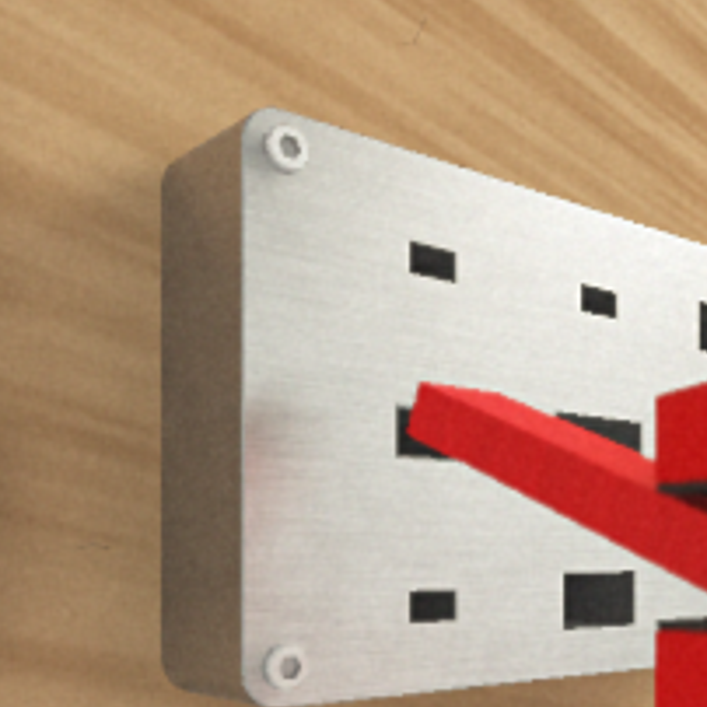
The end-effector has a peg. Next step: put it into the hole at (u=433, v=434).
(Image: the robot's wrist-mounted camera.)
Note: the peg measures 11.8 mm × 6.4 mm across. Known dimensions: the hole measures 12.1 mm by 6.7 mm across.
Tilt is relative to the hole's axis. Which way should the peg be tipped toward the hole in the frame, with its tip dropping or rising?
dropping
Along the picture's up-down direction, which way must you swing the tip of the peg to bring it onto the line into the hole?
Downward
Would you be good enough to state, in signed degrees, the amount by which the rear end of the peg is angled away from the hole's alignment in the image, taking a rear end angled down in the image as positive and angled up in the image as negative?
+21°
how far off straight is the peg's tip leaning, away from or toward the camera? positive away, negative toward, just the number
+5°
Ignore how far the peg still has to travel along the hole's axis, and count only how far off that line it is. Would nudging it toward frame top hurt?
Yes
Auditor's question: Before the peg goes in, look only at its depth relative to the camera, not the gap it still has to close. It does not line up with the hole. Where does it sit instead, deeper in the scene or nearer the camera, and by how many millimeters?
Nearer the camera, 13.5 mm
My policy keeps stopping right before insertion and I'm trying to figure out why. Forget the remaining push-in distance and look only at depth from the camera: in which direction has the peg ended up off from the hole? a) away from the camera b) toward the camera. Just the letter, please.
b
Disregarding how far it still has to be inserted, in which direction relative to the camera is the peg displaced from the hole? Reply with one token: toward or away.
toward
